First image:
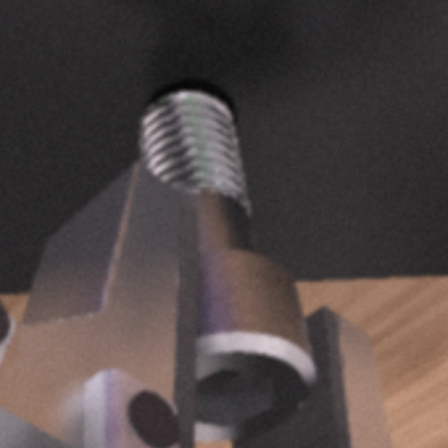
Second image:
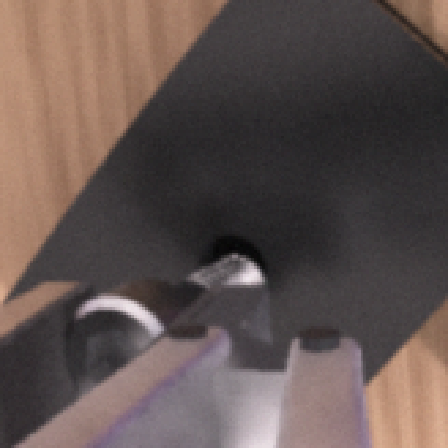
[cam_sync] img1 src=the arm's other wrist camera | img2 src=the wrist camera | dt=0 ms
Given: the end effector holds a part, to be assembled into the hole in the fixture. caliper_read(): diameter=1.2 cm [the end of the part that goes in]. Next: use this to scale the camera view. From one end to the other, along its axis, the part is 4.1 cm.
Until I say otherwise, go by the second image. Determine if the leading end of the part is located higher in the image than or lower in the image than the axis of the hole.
Lower
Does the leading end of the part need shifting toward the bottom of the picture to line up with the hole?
No
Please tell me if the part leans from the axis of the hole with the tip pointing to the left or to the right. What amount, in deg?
Right, 10 degrees
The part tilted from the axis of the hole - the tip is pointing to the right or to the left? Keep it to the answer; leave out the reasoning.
Right
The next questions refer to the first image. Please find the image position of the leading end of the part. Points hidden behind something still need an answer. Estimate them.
(185, 125)
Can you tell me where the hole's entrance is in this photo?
(190, 118)
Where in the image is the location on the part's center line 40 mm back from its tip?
(223, 395)
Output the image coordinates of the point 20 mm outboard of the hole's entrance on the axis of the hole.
(187, 214)
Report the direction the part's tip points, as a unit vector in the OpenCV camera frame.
[-0.11, -0.78, 0.61]
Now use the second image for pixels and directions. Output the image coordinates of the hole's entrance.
(232, 268)
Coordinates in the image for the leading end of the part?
(237, 288)
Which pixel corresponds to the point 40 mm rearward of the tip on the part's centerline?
(117, 363)
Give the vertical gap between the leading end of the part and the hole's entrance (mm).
6.3 mm
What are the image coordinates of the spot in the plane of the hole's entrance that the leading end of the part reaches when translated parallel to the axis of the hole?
(246, 279)
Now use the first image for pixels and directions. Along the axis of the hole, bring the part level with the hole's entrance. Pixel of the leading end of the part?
(186, 99)
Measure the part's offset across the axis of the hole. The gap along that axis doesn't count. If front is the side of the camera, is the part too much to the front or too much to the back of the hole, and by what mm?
Too much to the front, 3.1 mm.
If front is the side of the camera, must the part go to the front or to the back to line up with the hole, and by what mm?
To the back, 3.1 mm.
